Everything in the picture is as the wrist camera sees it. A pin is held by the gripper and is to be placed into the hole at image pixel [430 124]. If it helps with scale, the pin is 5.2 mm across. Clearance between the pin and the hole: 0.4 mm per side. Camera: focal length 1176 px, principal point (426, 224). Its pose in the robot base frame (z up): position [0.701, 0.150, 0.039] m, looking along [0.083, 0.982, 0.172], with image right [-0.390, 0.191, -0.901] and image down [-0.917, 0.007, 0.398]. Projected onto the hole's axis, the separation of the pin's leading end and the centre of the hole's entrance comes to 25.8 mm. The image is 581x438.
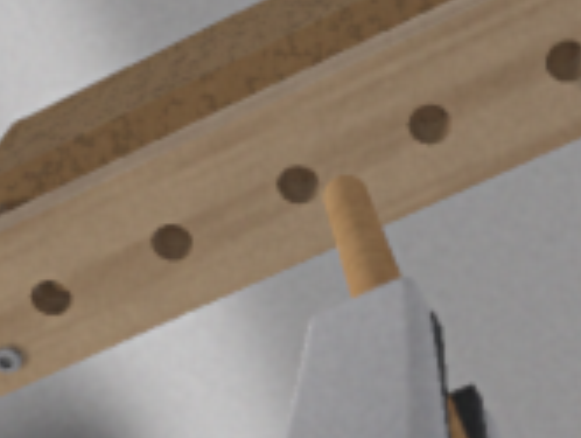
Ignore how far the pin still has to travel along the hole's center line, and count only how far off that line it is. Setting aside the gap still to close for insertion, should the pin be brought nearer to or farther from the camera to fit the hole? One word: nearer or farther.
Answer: farther

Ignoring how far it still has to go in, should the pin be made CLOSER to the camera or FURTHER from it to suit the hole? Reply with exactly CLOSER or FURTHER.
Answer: FURTHER

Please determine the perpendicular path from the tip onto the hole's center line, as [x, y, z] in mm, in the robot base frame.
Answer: [-5.4, 3.1, -8.8]

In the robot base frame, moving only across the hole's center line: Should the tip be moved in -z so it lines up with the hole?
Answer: Yes

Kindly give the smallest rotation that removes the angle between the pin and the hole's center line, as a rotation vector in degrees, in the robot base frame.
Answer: [-9, 5, -2]

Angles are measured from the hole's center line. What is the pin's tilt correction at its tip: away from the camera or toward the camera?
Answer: The tip needs 6.4° toward the camera.

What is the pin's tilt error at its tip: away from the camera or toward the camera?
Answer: The tip is off by 6.4° away from the camera.

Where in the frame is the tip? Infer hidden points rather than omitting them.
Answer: (345, 194)

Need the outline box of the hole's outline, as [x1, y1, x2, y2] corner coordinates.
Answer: [408, 104, 451, 144]

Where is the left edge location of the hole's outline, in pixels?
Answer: (408, 124)

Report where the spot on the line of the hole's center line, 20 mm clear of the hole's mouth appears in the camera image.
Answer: (435, 186)

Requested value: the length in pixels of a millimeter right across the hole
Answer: 7.3

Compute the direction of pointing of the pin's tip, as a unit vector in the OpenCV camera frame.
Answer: [-0.17, -0.35, 0.92]

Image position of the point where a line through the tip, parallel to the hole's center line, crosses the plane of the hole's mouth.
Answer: (351, 112)

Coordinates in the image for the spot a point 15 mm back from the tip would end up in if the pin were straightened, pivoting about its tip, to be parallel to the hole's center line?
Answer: (340, 256)

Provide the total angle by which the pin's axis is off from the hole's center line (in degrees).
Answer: 10.4°
